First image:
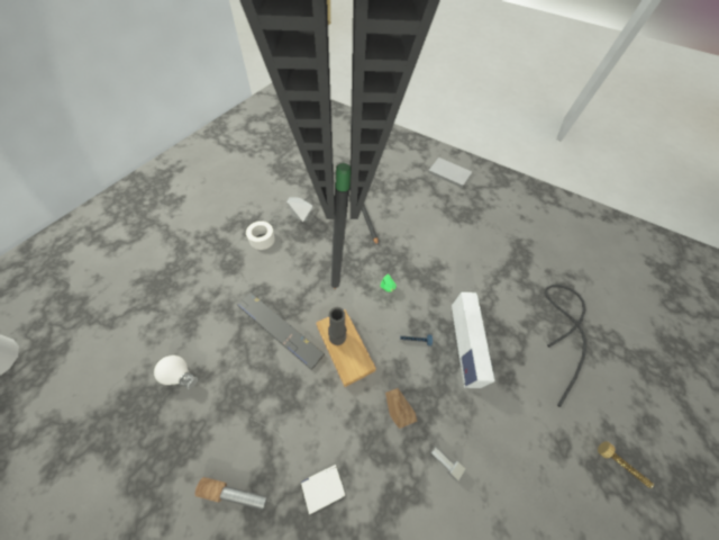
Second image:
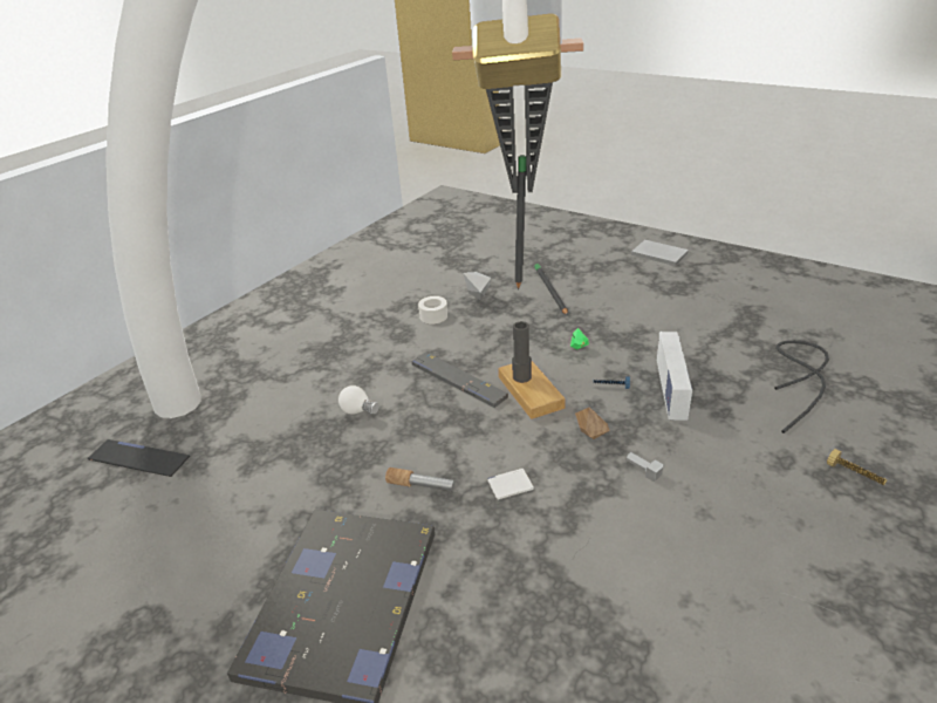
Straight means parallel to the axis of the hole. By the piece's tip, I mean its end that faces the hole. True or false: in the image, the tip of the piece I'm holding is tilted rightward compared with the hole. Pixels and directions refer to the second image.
False

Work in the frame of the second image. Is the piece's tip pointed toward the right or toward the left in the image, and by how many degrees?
Toward the left, 3°

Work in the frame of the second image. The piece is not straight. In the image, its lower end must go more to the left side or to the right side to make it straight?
right

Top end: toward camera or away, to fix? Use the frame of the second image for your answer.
away

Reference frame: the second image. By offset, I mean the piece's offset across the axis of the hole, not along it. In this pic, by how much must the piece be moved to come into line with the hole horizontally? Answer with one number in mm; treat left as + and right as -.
-1.7 mm

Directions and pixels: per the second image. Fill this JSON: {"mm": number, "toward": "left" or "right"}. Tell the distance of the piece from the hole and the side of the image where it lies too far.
{"mm": 1.7, "toward": "left"}

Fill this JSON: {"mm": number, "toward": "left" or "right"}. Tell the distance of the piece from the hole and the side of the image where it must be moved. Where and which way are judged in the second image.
{"mm": 1.7, "toward": "right"}

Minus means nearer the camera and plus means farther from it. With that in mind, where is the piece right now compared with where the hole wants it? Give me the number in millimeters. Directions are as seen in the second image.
+7.3 mm

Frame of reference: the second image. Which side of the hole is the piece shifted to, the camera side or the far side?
The far side, 7.3 mm.
